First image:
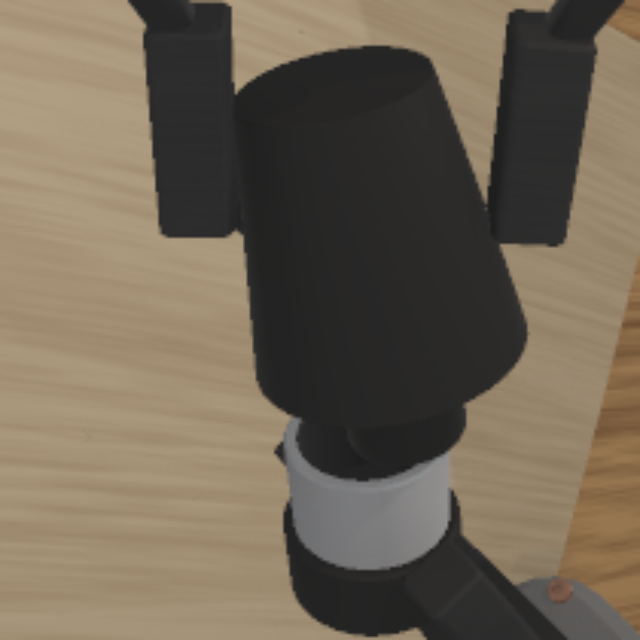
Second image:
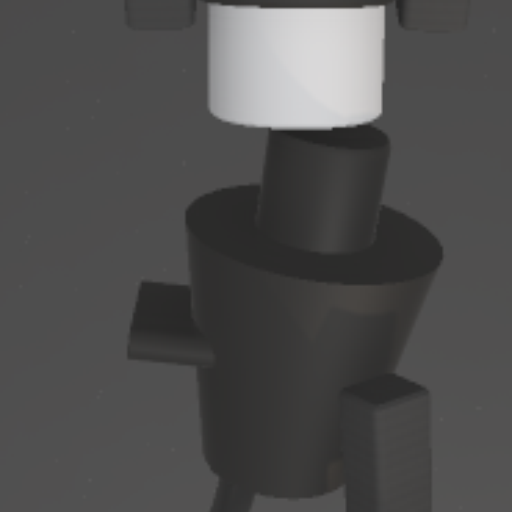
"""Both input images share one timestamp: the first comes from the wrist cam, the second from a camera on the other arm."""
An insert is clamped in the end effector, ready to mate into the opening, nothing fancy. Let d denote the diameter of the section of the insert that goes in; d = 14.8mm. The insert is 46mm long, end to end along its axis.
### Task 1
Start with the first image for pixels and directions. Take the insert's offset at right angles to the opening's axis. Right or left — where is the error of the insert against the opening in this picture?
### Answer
Right
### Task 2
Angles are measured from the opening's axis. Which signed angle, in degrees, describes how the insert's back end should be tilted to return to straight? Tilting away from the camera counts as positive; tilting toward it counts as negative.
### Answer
-4.0°
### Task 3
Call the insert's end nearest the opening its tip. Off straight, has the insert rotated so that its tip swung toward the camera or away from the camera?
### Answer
Toward the camera
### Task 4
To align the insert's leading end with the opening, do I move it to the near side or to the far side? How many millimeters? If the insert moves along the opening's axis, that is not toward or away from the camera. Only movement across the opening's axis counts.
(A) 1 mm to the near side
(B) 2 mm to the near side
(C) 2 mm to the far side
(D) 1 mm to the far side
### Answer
C
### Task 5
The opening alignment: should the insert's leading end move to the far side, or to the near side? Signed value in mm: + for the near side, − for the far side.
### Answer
-2
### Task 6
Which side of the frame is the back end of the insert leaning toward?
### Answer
Left
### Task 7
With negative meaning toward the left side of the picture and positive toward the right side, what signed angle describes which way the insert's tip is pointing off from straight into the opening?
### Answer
+7.5°
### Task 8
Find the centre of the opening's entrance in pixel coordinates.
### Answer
(365, 433)
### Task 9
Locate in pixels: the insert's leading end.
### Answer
(408, 430)
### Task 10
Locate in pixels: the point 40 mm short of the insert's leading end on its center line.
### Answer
(344, 136)
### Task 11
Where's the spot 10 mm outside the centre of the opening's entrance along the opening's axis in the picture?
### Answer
(361, 370)
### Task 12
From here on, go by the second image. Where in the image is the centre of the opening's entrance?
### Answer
(295, 112)
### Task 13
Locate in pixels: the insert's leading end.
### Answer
(331, 130)
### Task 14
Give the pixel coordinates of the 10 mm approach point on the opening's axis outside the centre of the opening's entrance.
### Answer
(294, 190)
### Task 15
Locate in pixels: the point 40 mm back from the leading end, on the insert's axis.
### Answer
(284, 415)
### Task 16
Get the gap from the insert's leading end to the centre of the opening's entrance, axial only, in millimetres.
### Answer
1 mm
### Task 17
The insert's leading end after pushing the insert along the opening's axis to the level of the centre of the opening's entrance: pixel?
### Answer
(331, 118)
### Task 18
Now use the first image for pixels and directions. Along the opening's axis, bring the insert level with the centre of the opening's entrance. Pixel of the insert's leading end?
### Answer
(408, 439)
